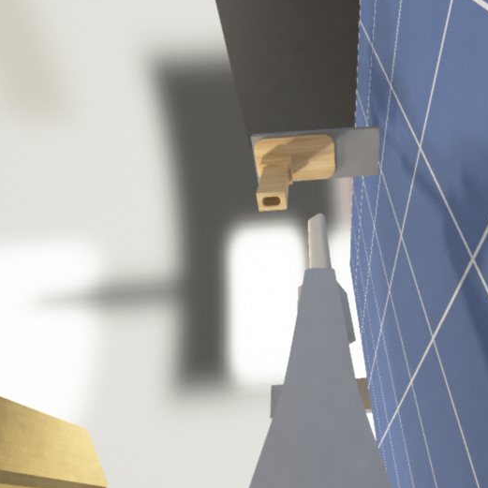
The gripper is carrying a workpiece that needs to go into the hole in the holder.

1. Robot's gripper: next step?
Swing the workpiece's rear end 2 degrees away from the camera, pivoting on its tip. Twist it 30 degrees clockwise, as seen from its rear end. Move the workpiece 24 mm left and 5 mm toward the camera. Then push it straight in.
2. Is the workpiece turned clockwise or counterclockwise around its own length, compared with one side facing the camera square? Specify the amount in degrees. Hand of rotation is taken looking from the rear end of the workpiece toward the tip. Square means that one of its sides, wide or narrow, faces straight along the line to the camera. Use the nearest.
Counterclockwise, 30 degrees
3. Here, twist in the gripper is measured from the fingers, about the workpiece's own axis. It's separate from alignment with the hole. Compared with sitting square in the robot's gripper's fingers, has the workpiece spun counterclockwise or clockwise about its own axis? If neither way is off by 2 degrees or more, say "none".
Counterclockwise
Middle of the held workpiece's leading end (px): (316, 220)
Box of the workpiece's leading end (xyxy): [308, 213, 324, 226]
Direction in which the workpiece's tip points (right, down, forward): [-0.05, -0.44, 0.90]
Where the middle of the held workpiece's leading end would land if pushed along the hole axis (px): (315, 211)
